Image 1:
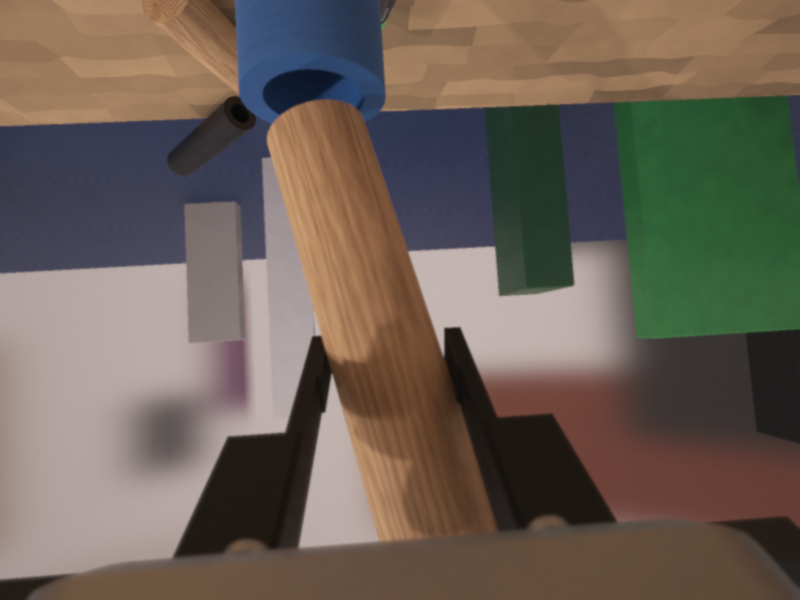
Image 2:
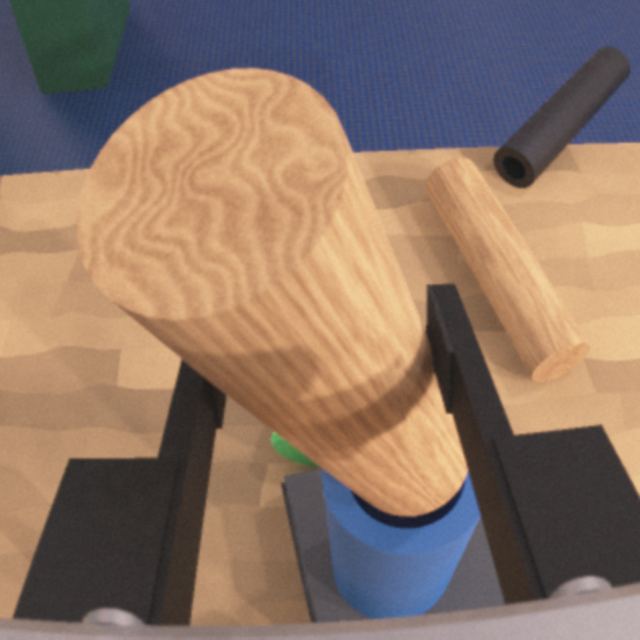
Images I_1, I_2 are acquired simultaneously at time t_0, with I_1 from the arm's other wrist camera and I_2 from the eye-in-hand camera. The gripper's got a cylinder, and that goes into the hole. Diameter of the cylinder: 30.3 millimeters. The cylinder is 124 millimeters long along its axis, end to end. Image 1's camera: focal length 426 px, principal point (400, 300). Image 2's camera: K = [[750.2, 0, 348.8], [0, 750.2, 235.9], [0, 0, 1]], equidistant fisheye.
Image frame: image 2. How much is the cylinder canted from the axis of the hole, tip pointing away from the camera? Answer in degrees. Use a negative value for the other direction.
+12
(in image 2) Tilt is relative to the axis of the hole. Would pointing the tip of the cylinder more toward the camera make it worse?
No
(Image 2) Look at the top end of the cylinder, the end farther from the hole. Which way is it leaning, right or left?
Left
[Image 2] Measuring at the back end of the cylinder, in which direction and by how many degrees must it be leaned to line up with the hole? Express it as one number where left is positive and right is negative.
-11°
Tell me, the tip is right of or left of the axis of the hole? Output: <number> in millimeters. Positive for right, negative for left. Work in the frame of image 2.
-0.2
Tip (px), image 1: (317, 134)
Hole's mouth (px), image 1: (314, 99)
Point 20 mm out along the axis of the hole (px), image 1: (317, 162)
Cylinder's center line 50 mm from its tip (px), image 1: (363, 284)
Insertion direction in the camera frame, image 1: [-0.06, -1.00, 0.06]
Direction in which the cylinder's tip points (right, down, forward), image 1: [-0.30, -0.93, 0.20]
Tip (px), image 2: (408, 456)
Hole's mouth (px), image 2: (406, 473)
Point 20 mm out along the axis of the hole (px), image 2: (411, 442)
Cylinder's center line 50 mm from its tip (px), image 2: (364, 398)
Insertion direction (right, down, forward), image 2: [0.01, 0.64, 0.77]
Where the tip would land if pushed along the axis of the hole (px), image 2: (406, 472)
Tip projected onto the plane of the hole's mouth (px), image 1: (315, 99)
